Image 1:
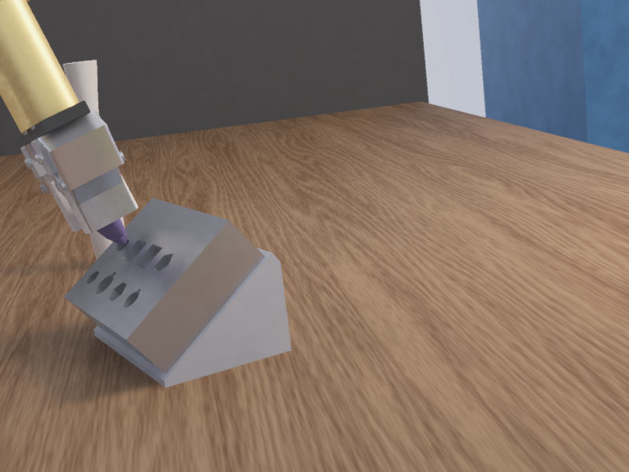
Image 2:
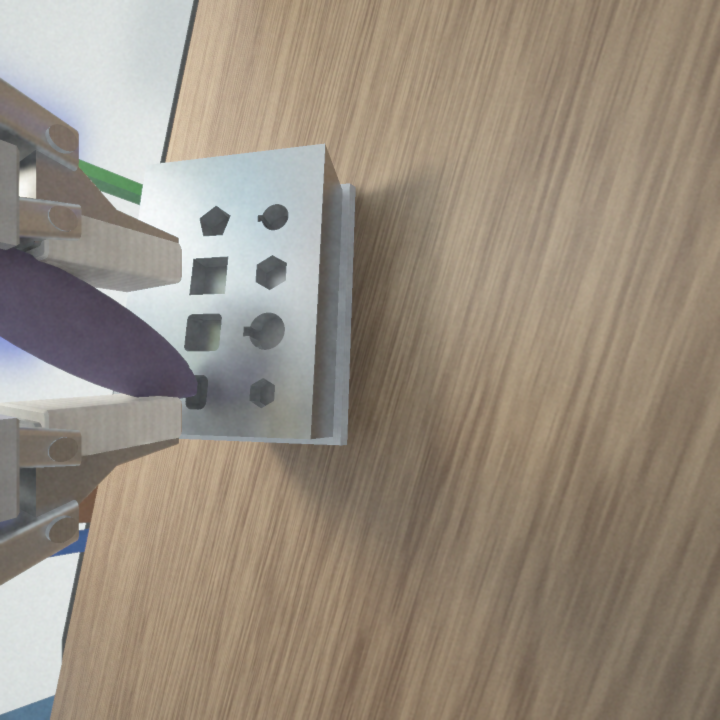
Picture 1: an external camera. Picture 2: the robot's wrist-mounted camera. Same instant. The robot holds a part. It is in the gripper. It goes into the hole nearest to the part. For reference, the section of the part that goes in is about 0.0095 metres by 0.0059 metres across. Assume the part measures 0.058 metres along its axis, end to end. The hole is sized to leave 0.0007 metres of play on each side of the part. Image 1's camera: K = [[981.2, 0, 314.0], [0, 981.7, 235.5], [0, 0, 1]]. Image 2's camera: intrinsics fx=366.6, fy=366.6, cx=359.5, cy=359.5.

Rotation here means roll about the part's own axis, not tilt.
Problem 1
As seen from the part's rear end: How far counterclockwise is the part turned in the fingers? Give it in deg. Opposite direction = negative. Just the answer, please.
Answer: 16.4
